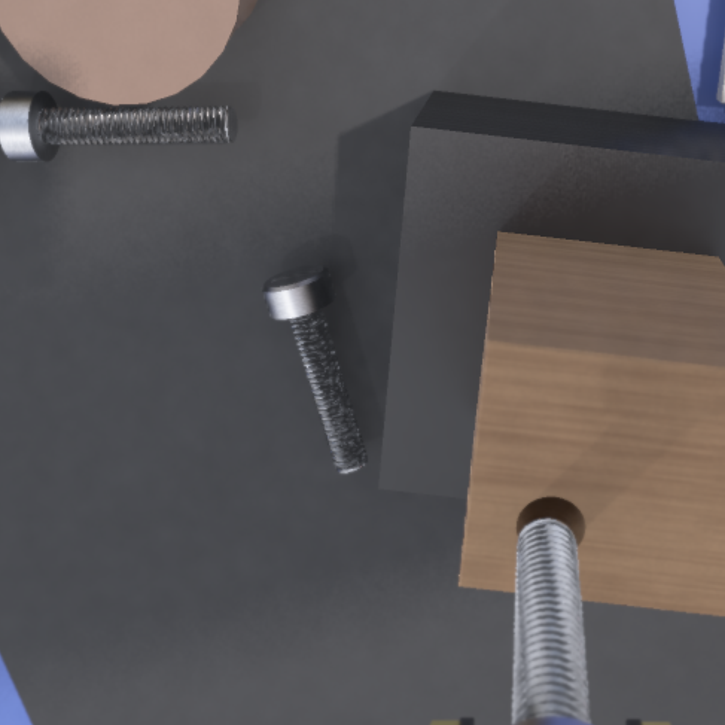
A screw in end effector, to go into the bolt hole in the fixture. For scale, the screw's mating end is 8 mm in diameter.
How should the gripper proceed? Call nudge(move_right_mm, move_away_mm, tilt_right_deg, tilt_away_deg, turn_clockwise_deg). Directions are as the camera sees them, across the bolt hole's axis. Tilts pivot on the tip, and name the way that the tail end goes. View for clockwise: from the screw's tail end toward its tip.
nudge(0.6, 0.1, 0, 1, 0)
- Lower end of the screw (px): [546, 543]
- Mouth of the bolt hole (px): [550, 527]
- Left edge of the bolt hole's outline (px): [516, 528]
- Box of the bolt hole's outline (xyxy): [516, 496, 585, 557]
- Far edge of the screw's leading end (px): [547, 568]
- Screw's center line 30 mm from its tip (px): [550, 703]
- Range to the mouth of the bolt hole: 14.4 cm
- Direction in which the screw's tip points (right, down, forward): [0.03, -0.26, 0.96]
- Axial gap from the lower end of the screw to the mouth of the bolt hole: 4.0 mm
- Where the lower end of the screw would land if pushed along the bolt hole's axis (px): [546, 526]
